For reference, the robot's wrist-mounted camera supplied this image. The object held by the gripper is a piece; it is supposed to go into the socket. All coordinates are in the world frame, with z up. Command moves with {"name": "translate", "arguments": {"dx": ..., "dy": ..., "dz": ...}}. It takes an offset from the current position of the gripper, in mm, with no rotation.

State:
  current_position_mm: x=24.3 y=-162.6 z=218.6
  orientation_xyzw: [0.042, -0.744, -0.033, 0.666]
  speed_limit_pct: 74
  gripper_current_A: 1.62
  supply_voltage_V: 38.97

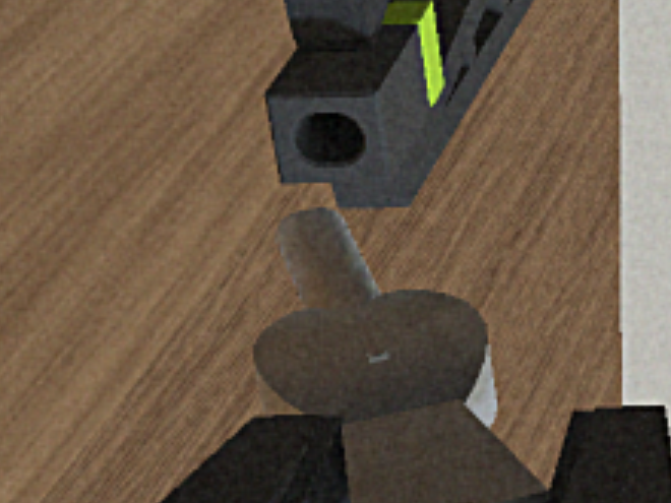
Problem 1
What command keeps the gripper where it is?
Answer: {"name": "translate", "arguments": {"dx": 0.0, "dy": 0.0, "dz": 0.0}}
